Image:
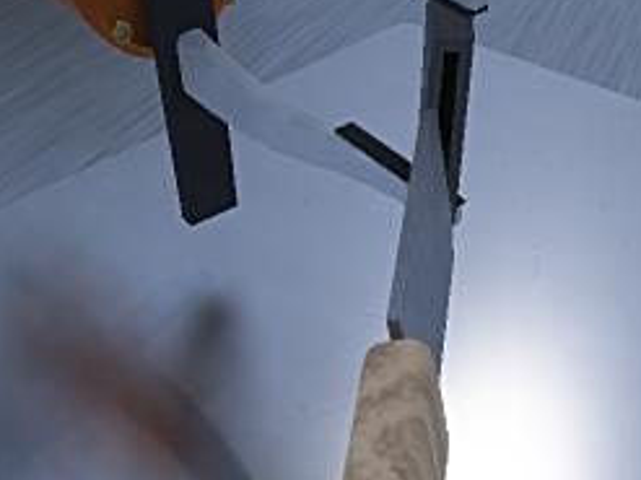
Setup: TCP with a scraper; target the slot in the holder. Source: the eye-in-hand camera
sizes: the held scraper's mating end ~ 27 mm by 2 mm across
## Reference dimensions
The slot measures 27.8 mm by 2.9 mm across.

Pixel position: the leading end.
[441, 167]

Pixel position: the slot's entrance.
[444, 139]

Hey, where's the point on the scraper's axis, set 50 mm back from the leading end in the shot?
[418, 336]

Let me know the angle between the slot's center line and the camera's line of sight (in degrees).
27°

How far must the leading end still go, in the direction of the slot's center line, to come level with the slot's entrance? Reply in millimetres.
3 mm

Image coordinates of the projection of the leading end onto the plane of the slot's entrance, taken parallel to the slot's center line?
[441, 159]

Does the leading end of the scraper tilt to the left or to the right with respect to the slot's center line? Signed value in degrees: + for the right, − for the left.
5

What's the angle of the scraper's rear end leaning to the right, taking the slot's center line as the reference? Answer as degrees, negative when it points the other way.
-5

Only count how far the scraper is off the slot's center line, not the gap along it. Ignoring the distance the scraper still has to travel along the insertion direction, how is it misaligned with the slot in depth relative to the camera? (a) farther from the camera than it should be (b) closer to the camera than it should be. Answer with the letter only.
a

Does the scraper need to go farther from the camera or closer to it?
Closer to the camera, by 4 mm.

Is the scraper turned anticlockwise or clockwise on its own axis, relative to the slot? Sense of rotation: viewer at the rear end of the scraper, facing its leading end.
Anticlockwise

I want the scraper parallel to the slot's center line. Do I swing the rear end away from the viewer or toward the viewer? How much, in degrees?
0°

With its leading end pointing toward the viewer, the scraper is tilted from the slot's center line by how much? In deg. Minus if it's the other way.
0

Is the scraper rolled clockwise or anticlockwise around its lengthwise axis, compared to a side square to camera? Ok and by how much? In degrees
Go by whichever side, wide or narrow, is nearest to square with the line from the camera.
Anticlockwise, 17°
